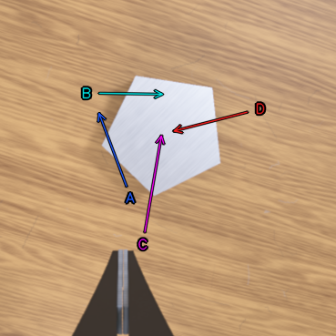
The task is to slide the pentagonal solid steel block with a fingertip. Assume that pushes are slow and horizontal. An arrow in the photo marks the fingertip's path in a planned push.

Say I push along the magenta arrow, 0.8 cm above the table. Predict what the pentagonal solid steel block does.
It slides along with almost no turn.
